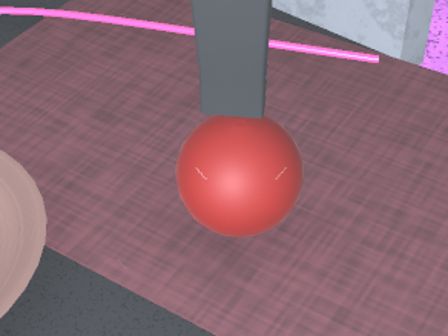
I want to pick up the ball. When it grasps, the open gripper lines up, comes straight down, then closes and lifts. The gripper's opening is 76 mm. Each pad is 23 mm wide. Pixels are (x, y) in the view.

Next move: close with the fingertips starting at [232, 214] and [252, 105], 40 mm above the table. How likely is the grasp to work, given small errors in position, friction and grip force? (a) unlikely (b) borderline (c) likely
b
